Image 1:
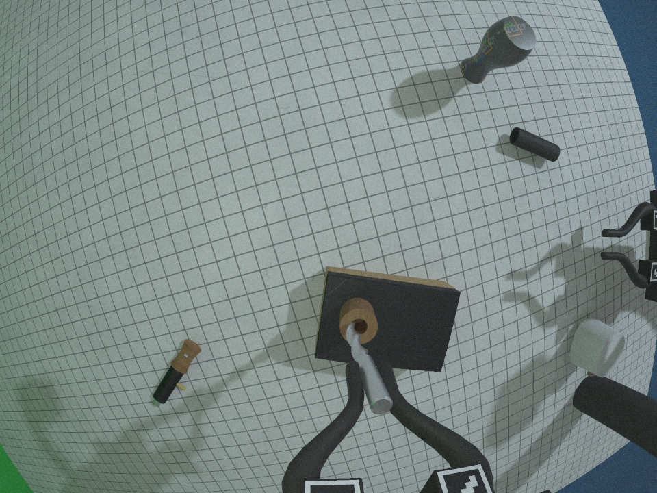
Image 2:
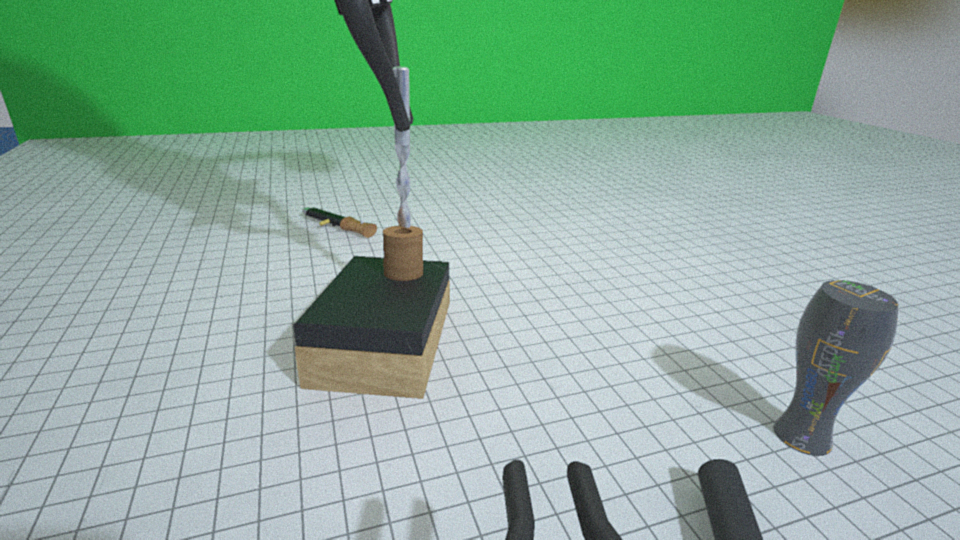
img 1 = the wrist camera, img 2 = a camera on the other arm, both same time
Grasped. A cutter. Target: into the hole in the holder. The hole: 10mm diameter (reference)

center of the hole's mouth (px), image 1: (358, 327)
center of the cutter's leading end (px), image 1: (350, 327)
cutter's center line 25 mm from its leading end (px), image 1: (356, 343)
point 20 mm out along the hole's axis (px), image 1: (360, 339)
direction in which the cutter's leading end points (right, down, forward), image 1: [-0.07, -0.10, 0.99]
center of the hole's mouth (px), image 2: (402, 231)
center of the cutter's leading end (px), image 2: (404, 225)
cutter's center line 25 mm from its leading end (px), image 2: (403, 183)
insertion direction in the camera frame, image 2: [-0.04, 0.93, 0.37]
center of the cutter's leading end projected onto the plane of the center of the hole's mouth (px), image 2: (404, 228)
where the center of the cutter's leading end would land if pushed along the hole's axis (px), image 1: (350, 326)
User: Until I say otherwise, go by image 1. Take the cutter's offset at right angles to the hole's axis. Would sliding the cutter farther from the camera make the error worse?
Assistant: No
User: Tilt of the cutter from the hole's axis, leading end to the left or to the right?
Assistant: left
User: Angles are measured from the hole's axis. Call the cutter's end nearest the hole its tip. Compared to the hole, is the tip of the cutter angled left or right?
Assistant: Left.
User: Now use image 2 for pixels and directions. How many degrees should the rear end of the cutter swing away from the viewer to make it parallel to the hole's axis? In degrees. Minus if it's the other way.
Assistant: 6
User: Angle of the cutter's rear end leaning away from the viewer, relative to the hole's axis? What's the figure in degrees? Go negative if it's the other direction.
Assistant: -6
